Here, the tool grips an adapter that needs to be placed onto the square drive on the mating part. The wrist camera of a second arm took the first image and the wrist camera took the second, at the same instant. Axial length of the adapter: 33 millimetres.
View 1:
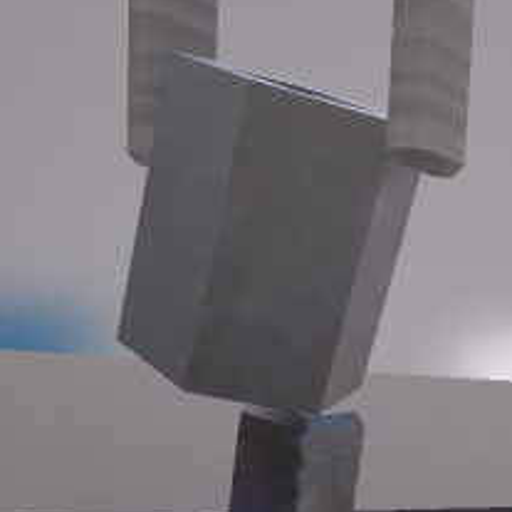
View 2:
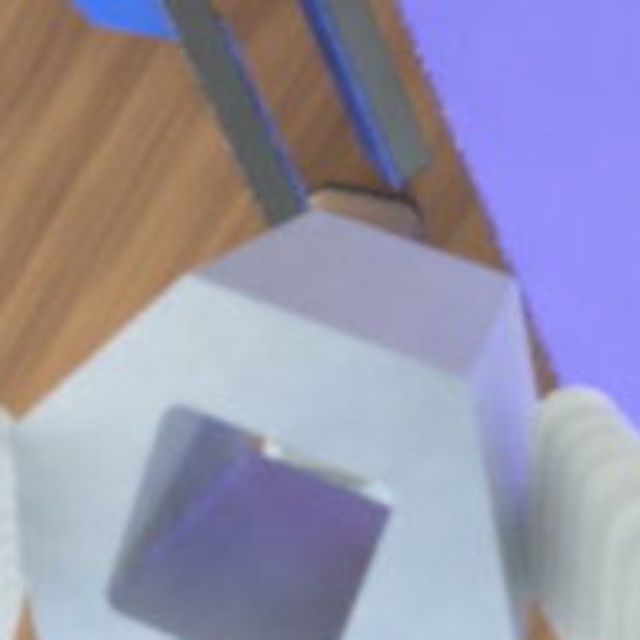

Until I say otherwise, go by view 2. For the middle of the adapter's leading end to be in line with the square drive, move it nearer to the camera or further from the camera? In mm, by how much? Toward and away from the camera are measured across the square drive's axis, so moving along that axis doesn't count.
further, 12 mm
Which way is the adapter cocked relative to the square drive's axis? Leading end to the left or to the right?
right
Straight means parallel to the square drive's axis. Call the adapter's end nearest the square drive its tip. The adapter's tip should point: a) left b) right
a
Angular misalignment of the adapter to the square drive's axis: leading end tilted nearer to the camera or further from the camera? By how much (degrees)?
further, 2 deg
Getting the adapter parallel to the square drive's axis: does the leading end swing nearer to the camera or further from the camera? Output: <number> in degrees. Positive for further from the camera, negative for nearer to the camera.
-2
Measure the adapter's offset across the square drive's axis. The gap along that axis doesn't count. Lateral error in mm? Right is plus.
1 mm
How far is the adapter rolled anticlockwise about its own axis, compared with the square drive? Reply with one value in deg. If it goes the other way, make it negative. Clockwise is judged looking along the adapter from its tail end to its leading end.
-7
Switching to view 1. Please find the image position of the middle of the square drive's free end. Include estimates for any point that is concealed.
[305, 405]
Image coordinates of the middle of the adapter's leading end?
[243, 366]
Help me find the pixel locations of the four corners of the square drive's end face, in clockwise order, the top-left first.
[250, 398], [303, 394], [359, 412], [306, 418]
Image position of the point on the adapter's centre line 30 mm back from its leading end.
[300, 122]
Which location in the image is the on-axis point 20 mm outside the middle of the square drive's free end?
[325, 258]
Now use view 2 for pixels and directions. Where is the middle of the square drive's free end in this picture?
[327, 524]
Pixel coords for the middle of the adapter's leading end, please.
[355, 404]
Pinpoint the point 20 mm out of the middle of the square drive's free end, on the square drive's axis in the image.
[316, 632]
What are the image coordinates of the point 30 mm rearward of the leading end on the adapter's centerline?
[258, 530]
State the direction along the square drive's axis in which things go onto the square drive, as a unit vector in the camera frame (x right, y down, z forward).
[0.18, -0.26, 0.95]
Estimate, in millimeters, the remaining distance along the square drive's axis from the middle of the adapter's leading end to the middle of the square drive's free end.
6 mm
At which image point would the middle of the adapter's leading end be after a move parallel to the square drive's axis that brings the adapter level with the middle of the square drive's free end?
[356, 383]
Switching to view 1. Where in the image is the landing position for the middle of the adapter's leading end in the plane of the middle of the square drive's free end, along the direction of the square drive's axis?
[238, 412]
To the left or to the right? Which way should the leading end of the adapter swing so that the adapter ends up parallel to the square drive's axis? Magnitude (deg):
right, 6 deg
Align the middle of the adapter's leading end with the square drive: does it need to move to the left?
no
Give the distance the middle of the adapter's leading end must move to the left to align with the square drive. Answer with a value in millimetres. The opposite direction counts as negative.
-9
